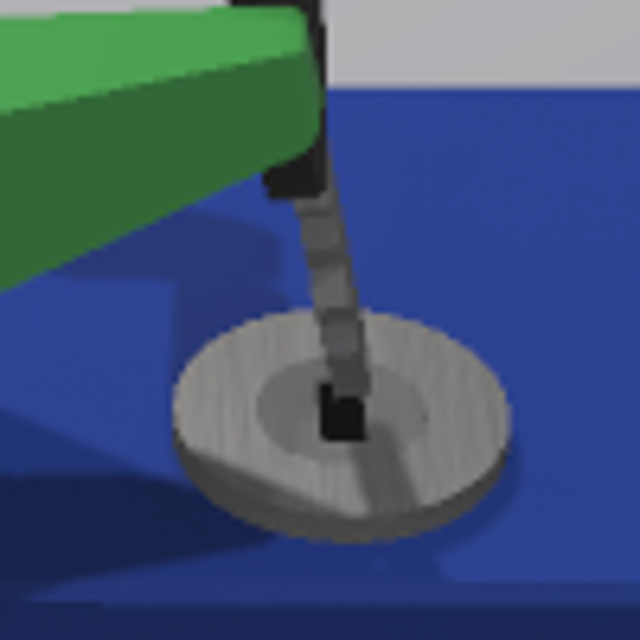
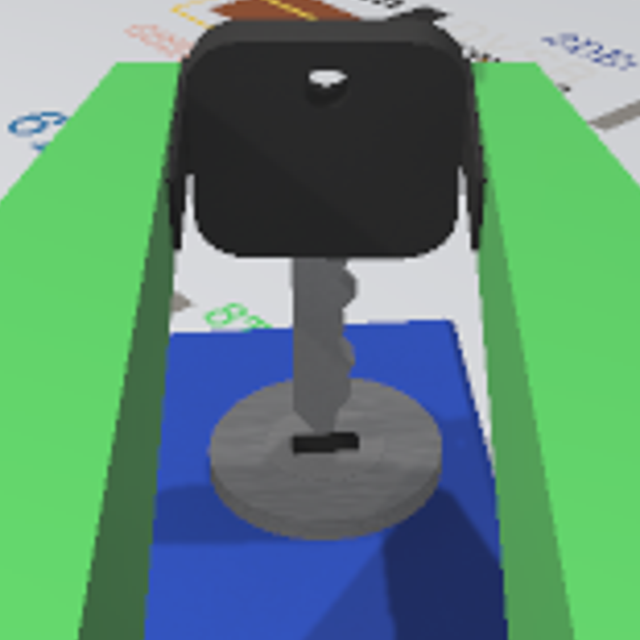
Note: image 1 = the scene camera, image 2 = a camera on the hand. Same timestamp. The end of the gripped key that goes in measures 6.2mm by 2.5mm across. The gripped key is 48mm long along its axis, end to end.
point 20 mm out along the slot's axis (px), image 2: (320, 273)
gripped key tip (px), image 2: (324, 422)
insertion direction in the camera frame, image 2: [0.02, 0.90, 0.44]
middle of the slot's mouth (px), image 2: (325, 443)
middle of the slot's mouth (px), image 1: (341, 410)
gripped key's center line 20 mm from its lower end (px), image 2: (325, 277)
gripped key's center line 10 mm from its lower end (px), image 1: (331, 279)
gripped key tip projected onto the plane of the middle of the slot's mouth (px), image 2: (325, 439)
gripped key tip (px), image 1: (352, 388)
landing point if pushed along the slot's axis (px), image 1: (351, 410)
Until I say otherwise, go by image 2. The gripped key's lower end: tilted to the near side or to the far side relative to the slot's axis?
far side
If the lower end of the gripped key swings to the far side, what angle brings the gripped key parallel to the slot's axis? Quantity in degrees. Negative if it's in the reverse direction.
-12
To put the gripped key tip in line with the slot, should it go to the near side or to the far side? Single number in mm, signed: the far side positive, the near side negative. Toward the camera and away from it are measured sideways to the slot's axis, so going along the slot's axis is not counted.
-1
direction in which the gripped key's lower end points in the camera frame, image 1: [0.23, 0.74, 0.63]
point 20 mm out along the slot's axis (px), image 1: (358, 183)
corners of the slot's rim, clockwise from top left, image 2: (291, 435), (357, 431), (360, 450), (292, 454)
